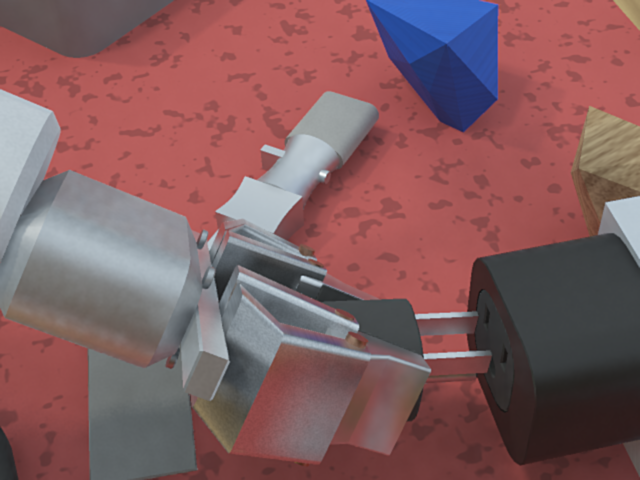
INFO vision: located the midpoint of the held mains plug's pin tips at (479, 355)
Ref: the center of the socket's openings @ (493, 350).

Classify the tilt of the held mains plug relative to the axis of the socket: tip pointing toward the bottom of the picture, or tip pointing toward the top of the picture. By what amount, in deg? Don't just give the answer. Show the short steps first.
Tip at (479, 355)
10 mm back along its center line: (440, 357)
If it were straight, that would be at (440, 363)
The difference has a component of 5.8 px toward the top of the picture
At about 4.12 px/mm, that's 5.8 / 4.12 = 1.4 mm
Its tail end leans asin(1.4 / 10) = 8° that way, so its tip points toward the bottom of the picture
Answer: 8 deg down

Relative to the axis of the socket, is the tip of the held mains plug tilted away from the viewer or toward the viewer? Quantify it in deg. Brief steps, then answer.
If it were straight, the held mains plug would be seen about 75° from end-on
It's seen about 73° from end-on
Its tail end leans 75 - 73 = 2° toward the viewer, so its tip points away from the viewer
Answer: 2 deg away

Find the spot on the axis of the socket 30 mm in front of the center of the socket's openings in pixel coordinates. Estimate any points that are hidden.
(375, 374)

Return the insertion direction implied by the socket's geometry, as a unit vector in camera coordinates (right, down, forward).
[0.98, -0.18, 0.12]

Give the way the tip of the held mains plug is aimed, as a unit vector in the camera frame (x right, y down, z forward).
[0.99, -0.03, 0.15]

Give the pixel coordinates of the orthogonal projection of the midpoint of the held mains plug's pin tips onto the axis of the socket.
(479, 353)

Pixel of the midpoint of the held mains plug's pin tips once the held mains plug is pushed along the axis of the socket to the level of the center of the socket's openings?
(493, 352)
